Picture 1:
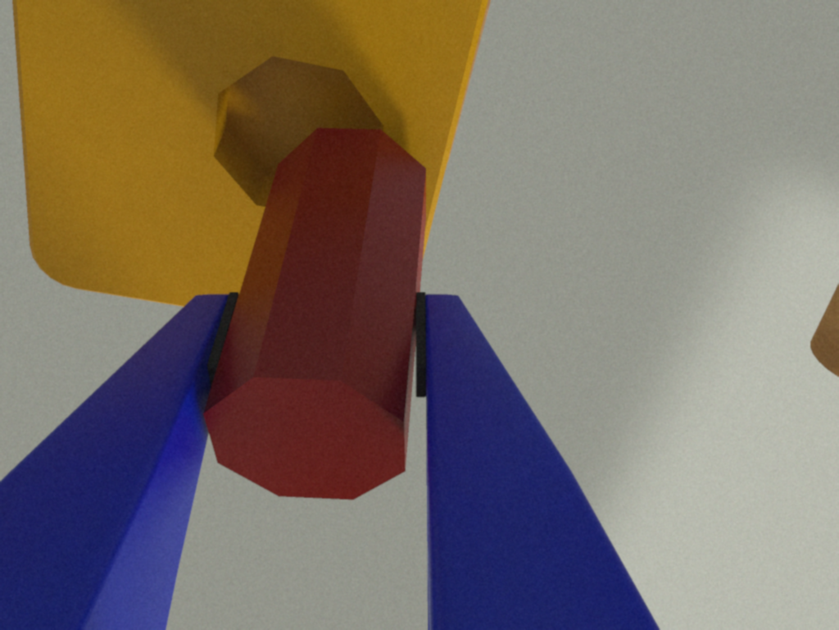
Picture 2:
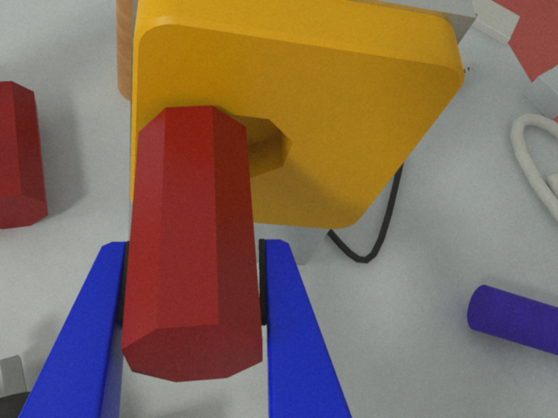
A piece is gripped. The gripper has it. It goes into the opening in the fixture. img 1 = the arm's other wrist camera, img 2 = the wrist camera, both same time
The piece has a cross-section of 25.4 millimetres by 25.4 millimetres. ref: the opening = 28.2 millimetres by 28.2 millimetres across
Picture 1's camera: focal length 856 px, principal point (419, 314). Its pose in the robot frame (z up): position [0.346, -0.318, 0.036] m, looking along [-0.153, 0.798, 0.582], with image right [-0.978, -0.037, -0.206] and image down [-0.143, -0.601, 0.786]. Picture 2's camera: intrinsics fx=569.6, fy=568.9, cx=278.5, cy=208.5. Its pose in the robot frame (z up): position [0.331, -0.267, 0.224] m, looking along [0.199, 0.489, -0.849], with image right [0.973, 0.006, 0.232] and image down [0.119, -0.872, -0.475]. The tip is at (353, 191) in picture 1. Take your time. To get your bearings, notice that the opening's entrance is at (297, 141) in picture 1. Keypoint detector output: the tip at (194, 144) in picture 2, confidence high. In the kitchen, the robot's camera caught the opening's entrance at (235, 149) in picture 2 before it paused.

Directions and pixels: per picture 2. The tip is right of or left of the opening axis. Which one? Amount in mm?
10.2 mm left
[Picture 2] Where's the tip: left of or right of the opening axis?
left
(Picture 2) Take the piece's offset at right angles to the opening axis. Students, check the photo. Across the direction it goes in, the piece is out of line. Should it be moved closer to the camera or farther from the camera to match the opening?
Farther
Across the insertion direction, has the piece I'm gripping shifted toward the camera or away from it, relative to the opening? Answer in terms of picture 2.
It has shifted toward the camera.
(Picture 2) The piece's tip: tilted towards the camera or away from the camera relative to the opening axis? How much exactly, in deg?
8° away
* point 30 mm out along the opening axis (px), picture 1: (274, 230)
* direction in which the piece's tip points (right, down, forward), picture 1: [0.06, -0.70, 0.71]
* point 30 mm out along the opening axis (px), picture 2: (234, 254)
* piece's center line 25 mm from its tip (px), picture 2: (194, 228)
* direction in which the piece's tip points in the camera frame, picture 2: [-0.09, -0.80, 0.60]
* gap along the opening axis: 3.9 mm
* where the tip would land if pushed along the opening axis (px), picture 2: (195, 131)
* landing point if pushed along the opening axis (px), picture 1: (355, 180)
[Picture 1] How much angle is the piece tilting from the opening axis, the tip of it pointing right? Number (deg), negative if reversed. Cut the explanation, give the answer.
1
